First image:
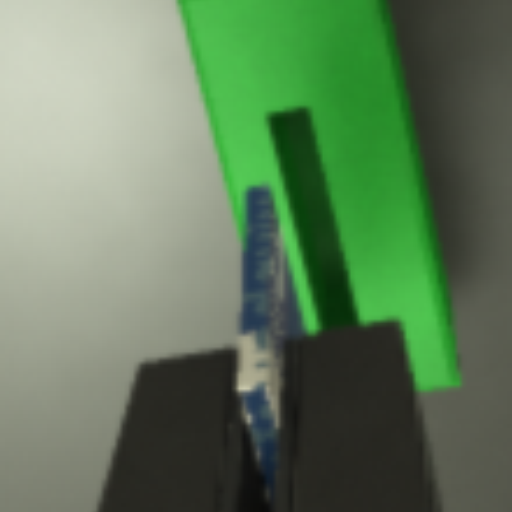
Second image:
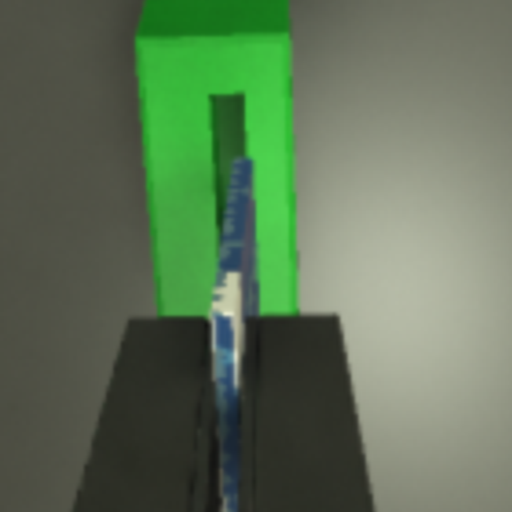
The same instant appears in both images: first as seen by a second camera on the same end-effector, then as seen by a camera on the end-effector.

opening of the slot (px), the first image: (317, 232)
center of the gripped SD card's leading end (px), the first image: (288, 305)
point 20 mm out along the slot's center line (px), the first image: (313, 343)
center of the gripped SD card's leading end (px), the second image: (248, 256)
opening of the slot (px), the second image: (231, 194)
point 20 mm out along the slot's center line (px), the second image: (226, 277)
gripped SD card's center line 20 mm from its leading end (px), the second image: (237, 354)
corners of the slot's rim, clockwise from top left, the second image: (209, 94), (244, 93), (253, 287), (220, 288)
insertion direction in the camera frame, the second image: [0.05, -0.42, 0.91]
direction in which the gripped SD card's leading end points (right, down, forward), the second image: [0.09, -0.42, 0.90]
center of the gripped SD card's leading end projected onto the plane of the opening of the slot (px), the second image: (250, 199)
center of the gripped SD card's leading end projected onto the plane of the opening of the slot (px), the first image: (292, 230)
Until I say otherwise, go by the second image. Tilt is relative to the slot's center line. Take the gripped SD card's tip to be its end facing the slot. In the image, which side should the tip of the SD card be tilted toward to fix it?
Left
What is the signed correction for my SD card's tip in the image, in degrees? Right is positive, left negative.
-2°
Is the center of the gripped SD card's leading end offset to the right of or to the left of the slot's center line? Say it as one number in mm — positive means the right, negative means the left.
2
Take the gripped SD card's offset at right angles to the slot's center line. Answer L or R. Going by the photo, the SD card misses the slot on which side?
R
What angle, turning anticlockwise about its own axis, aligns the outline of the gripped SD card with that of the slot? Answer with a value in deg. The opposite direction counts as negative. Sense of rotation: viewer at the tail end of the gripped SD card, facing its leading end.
0
